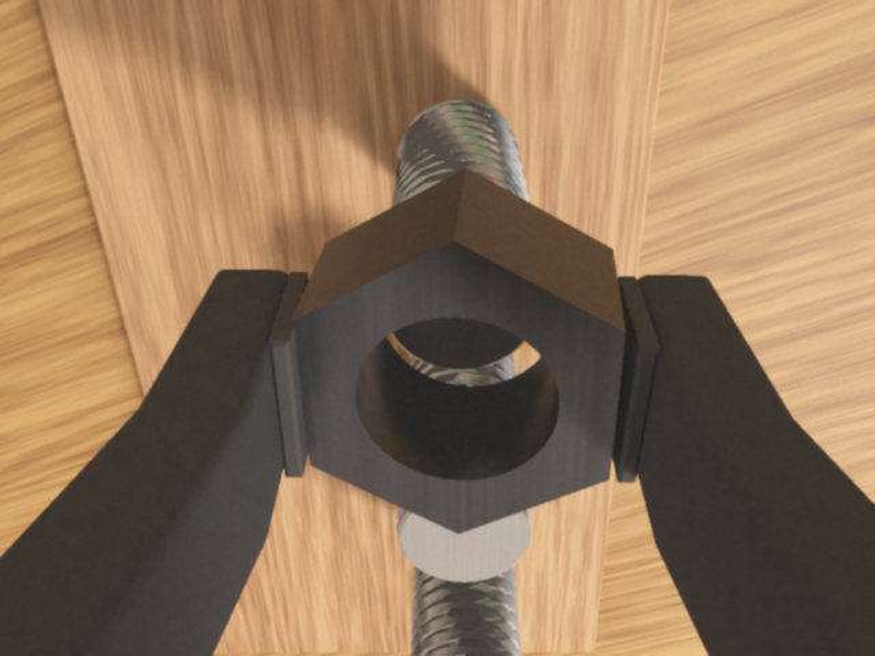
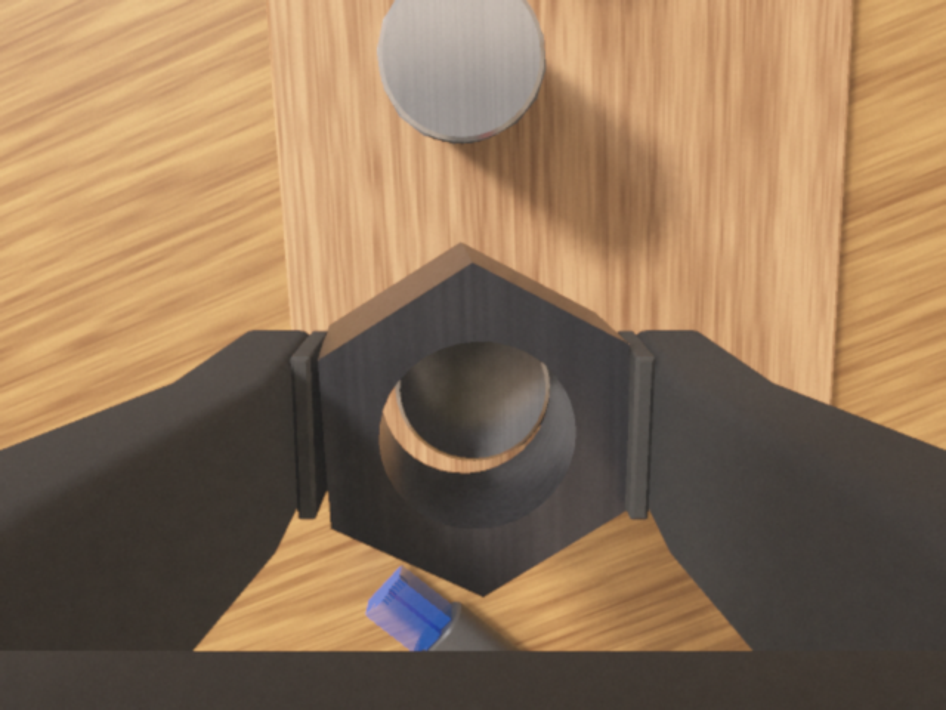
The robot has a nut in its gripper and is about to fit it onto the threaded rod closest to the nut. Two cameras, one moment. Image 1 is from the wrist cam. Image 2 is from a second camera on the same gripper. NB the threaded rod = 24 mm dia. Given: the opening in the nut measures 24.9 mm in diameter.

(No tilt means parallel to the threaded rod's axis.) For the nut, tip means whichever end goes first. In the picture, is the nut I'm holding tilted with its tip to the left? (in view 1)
No
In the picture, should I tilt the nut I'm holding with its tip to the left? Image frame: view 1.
Yes
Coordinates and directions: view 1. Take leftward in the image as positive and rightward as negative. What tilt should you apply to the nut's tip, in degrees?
5°
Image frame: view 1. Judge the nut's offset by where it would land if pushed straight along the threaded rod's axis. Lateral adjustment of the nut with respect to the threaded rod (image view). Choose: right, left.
Left
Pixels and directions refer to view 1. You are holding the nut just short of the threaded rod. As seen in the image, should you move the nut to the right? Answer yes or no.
No
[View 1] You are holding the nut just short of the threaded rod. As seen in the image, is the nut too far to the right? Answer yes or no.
Yes
